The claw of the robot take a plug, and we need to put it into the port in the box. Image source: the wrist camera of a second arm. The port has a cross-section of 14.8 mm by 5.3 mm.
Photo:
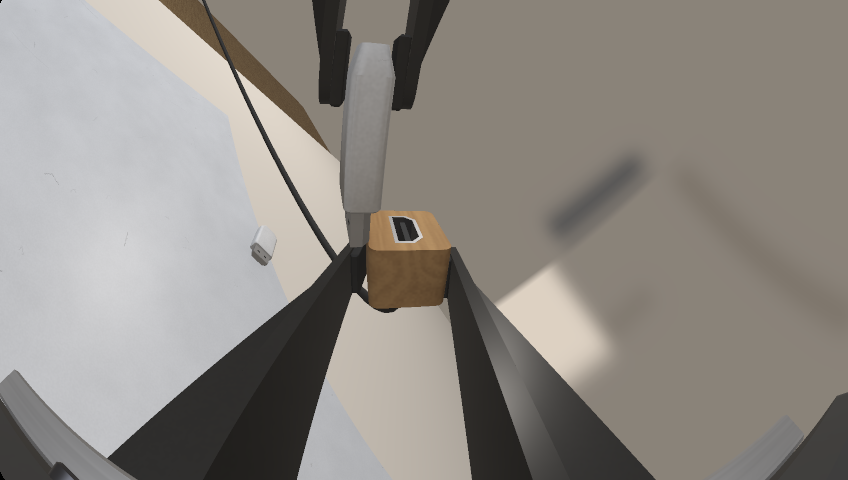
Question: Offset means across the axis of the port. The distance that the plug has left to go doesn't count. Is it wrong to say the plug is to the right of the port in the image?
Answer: Yes

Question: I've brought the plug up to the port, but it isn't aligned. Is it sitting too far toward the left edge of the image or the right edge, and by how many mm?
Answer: The left edge, 11.9 mm

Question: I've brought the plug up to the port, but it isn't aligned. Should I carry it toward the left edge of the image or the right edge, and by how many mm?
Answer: The right edge, 11.9 mm

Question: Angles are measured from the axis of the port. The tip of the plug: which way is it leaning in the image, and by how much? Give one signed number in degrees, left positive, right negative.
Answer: 3°

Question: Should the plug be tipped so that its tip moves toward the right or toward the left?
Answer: Its tip should move toward the right.

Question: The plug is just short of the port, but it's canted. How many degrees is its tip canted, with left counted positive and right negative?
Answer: +3°

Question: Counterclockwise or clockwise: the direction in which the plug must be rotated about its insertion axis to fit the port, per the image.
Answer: clockwise

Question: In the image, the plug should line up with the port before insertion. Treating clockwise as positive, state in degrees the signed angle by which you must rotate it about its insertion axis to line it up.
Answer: +7°

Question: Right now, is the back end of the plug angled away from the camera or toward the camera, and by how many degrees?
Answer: Toward the camera, 6 degrees

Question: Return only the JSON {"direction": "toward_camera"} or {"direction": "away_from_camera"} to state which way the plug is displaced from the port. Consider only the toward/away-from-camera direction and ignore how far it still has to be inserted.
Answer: {"direction": "toward_camera"}

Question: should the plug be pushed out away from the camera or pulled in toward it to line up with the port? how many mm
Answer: pushed out away from the camera, 4.7 mm
